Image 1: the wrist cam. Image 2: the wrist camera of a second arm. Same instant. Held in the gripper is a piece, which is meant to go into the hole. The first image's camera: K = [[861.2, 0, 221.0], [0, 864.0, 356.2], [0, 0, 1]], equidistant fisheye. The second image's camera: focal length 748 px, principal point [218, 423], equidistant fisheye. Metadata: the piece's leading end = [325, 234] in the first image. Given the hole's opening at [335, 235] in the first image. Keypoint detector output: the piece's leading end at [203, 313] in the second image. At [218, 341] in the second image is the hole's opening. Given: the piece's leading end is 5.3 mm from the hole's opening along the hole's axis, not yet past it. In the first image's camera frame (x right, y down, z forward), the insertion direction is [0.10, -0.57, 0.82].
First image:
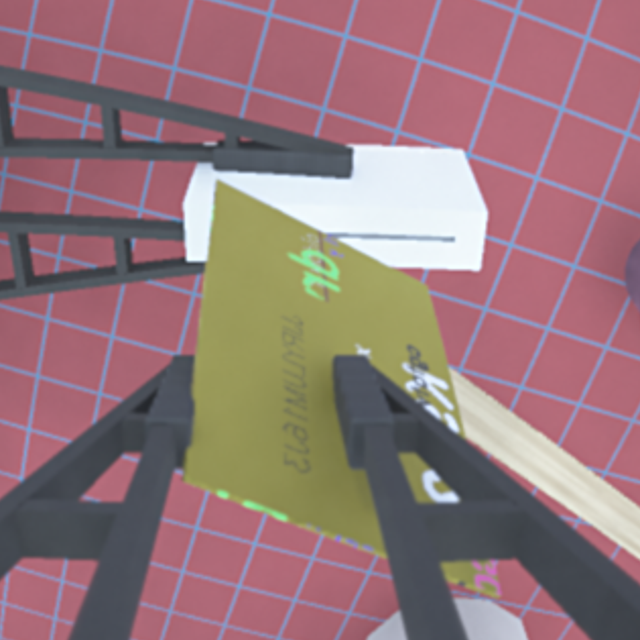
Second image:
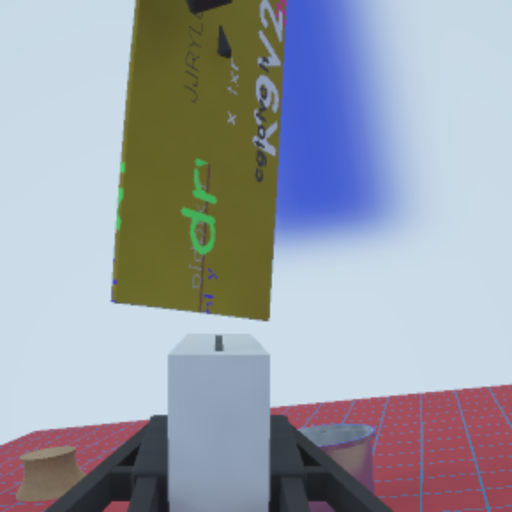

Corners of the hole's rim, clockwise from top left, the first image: [218, 230], [451, 237], [450, 242], [218, 235]
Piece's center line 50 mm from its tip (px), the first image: [341, 381]
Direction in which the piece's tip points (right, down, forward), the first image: [0.04, -0.62, 0.79]
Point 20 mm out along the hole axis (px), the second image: [218, 234]
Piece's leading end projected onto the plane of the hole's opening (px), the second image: [203, 342]
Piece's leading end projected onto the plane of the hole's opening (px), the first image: [325, 223]

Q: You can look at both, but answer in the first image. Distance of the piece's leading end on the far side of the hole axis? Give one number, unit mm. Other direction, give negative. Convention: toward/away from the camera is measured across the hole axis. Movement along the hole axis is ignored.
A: -3

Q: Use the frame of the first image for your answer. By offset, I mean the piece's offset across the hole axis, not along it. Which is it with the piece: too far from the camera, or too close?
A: Too close to the camera, 3 mm.

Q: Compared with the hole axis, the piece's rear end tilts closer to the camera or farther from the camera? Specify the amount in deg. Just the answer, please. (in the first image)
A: Farther, 4 deg

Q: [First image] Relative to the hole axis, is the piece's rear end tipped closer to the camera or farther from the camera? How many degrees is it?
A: Farther, 4 deg

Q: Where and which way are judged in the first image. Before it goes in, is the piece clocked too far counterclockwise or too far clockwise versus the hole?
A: clockwise

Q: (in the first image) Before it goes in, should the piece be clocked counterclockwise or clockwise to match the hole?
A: counterclockwise

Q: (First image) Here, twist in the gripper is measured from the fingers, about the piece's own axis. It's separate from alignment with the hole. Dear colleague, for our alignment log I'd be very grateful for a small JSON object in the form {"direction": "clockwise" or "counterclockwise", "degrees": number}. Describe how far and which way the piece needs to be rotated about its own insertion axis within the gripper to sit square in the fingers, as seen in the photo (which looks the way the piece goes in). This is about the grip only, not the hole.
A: {"direction": "counterclockwise", "degrees": 30}

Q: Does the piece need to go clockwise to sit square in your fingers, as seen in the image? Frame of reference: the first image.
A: No

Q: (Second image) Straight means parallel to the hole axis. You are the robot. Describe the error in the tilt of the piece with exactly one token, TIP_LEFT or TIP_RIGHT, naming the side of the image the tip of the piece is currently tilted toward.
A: TIP_LEFT

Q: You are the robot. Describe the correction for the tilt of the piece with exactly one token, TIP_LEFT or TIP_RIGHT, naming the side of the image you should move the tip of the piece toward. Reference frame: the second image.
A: TIP_RIGHT
